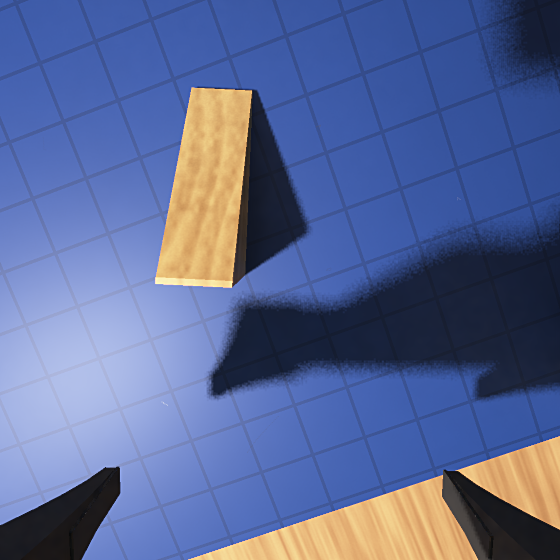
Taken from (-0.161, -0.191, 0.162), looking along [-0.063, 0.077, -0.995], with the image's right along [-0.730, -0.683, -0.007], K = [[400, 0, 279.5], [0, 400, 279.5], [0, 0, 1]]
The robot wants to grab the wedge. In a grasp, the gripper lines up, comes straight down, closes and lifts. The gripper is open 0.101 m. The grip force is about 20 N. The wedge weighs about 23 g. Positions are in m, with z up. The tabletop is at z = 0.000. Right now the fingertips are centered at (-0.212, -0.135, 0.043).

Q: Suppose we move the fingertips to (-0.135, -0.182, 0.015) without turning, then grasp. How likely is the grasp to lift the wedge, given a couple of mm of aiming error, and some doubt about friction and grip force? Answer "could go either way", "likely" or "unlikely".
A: likely
